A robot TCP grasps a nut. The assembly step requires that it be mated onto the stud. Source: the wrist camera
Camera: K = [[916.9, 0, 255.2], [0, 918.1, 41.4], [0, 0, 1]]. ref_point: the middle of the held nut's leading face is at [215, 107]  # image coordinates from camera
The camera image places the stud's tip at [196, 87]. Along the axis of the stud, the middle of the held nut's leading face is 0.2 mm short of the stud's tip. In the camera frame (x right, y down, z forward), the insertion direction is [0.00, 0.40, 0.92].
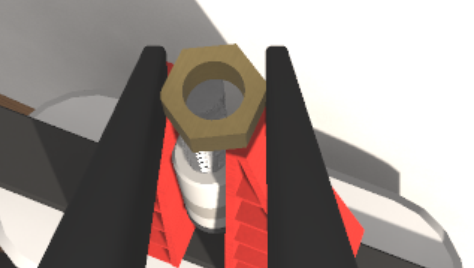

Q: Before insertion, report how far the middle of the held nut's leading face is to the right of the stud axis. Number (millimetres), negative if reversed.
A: +2.2

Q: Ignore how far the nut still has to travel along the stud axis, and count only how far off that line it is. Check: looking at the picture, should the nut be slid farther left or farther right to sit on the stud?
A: Farther left

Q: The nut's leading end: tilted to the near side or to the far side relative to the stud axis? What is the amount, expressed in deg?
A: 0°

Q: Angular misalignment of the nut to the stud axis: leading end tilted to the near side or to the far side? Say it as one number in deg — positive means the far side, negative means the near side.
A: 0

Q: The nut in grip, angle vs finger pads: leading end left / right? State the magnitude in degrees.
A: 0°

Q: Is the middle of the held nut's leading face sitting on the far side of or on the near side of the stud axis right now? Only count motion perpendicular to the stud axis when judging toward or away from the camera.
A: near side

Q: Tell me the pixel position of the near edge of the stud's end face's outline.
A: [200, 113]

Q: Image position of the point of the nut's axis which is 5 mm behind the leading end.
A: [214, 94]

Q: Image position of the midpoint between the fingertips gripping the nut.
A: [216, 75]

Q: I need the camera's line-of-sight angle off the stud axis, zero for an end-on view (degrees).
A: 21°

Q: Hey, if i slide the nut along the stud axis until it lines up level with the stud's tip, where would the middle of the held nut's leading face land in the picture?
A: [215, 107]

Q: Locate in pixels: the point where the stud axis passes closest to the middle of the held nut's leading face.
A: [196, 87]
